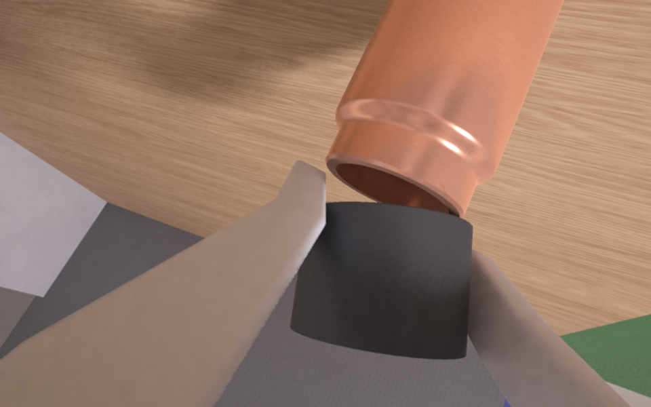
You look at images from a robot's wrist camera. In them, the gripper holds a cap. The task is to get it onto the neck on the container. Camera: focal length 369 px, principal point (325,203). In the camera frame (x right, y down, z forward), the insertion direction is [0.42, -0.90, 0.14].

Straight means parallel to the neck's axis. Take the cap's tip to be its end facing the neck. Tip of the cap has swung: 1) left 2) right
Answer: 1
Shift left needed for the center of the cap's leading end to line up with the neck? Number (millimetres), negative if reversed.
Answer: 2.4
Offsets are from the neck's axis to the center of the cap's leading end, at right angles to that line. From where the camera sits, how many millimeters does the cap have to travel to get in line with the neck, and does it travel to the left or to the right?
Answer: 2.4 mm, to the left
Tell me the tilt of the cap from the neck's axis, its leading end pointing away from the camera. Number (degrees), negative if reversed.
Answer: 1
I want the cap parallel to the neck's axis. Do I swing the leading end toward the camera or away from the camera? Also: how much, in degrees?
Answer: toward, 1 degree
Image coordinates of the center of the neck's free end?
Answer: (390,192)
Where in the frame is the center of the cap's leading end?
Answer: (386,220)
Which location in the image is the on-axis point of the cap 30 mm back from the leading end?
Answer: (375,332)
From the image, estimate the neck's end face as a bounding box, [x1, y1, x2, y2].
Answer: [326, 157, 459, 222]
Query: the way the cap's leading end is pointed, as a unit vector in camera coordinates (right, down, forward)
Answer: [0.13, -0.97, 0.20]
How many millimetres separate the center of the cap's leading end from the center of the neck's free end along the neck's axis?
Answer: 7.7 mm
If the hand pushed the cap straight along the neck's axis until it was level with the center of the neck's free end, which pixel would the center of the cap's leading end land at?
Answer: (397,196)
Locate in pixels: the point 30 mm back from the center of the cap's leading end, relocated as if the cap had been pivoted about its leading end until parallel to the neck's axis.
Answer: (342,322)
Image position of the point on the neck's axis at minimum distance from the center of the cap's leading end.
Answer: (379,216)
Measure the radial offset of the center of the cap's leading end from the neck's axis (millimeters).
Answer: 2.5 mm
